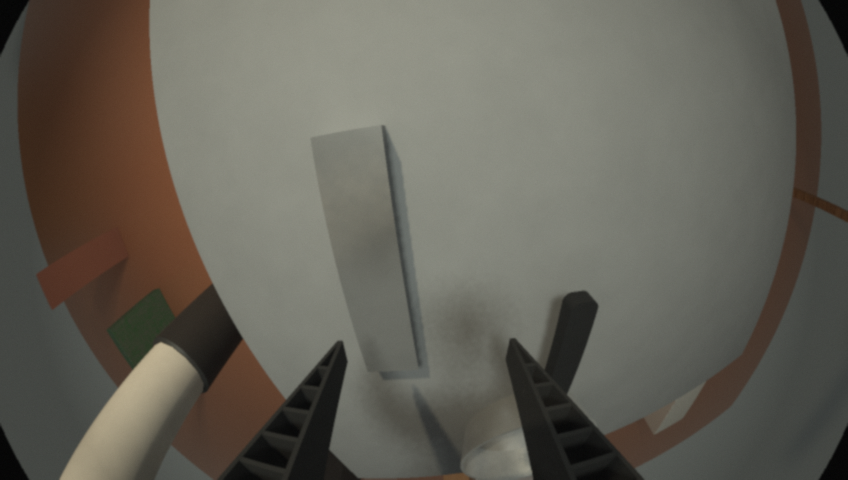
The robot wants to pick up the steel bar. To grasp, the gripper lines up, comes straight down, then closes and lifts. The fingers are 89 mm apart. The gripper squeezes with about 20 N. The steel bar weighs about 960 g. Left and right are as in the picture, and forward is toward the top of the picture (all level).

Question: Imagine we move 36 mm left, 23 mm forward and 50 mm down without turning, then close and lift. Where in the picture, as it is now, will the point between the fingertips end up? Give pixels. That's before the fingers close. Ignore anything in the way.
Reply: [371, 272]

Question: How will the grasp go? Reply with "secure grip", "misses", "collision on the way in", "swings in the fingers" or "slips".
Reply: secure grip

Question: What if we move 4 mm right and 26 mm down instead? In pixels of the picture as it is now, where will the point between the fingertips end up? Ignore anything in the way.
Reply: [432, 323]

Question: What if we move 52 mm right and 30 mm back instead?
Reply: [510, 383]

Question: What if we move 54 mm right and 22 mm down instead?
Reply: [514, 324]
